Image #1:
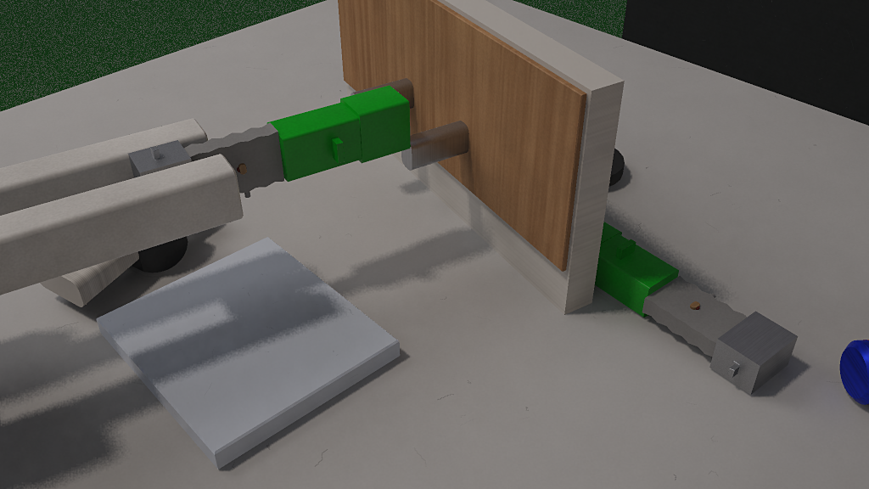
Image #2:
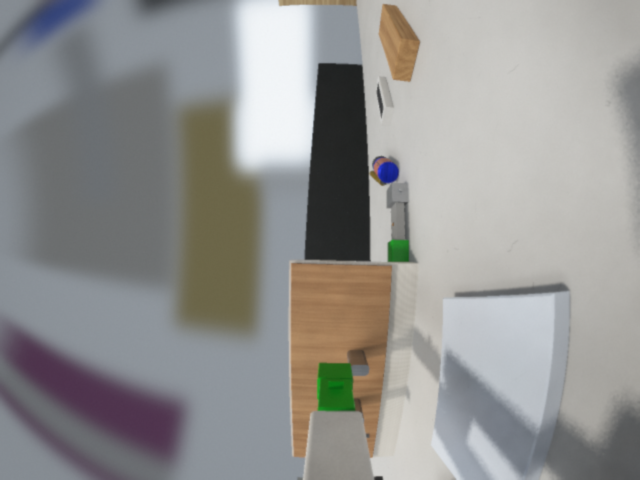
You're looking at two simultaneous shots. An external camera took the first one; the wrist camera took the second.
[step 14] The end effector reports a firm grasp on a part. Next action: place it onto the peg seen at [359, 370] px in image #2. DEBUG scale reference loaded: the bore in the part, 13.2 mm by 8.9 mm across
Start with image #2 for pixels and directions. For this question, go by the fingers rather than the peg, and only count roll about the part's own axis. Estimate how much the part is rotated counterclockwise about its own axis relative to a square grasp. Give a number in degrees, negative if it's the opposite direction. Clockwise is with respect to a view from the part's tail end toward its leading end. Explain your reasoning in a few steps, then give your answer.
Across its leading end, its midline runs from [318, 372] to [350, 373]
Square in the fingers, that would run from [318, 372] to [350, 373]
So it's rolled about 0°
Final answer: 0
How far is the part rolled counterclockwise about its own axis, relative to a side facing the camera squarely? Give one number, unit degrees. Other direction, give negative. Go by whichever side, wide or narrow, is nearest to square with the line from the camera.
-4
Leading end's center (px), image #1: [400, 116]
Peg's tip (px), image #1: [406, 154]
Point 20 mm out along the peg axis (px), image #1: [357, 169]
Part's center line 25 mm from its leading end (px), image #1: [336, 135]
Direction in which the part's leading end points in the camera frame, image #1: [0.86, -0.31, 0.41]
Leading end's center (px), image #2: [334, 373]
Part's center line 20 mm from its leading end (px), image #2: [334, 389]
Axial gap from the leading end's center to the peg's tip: 1.5 mm
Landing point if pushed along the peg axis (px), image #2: [334, 372]
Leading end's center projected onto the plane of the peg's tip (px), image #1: [403, 115]
